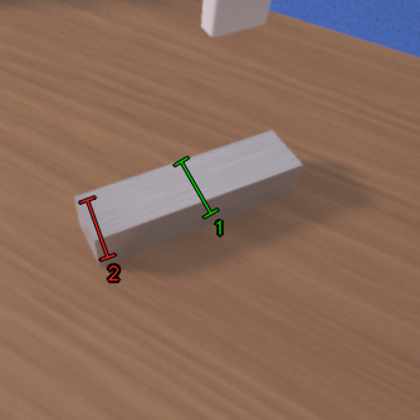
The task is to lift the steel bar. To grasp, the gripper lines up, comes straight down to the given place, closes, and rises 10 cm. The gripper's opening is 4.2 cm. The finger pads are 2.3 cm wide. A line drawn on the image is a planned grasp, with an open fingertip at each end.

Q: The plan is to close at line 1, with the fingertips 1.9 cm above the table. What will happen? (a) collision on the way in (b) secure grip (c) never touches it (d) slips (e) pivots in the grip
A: b
